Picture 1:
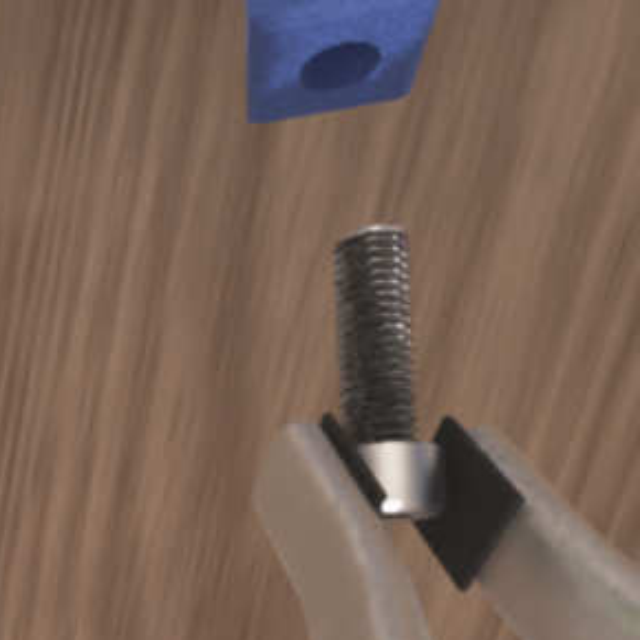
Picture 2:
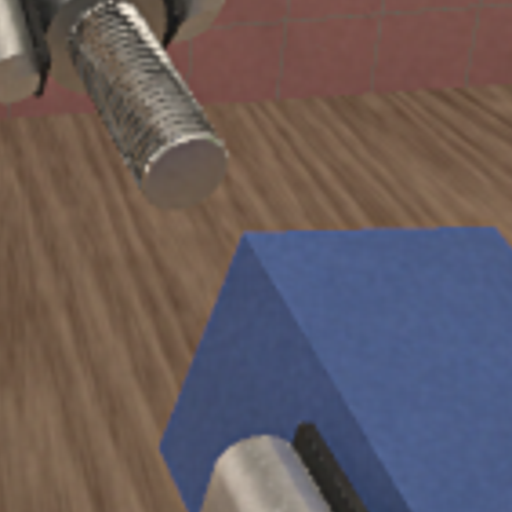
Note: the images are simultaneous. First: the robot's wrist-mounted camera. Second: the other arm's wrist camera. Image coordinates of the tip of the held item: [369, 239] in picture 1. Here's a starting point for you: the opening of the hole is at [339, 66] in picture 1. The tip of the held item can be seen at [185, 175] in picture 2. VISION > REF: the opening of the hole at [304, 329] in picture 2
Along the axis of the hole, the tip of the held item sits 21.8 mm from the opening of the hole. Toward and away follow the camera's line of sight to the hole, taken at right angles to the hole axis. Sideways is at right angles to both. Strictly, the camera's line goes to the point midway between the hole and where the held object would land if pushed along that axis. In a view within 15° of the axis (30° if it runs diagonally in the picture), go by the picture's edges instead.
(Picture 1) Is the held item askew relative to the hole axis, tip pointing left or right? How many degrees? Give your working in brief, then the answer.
Tip at [369, 239]
30 mm back along its center line: [381, 498]
If it were straight, that would be at [381, 498]
The difference has a component of 0.0 px left
At about 10.28 px/mm, that's 0.0 / 10.28 = 0.0 mm
Its rear end leans asin(0.0 / 30) = 0° that way
=> 0 degrees
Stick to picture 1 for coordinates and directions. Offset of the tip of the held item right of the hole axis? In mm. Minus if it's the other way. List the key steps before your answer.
Tip at [369, 239], hole at [339, 66]
Gap along the axis ≈ 21.8 mm
Pushed straight in, it lands at [361, 62]
Its miss has a component of 22.7 px right
Scale that way ≈ 9.79 px/mm
Offset = 22.7 / 9.79 = 2.3 mm
=> 2.3
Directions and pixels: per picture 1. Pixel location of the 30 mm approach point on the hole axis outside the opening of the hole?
[349, 310]
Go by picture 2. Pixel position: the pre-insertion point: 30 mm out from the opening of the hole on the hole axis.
[180, 126]
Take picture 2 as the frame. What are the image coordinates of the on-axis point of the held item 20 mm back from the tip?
[119, 61]
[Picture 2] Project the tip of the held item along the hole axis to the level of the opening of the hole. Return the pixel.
[276, 330]
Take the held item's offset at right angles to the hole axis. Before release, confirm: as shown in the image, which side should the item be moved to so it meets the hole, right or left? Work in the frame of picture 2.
Right
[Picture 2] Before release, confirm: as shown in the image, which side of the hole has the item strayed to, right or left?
Left
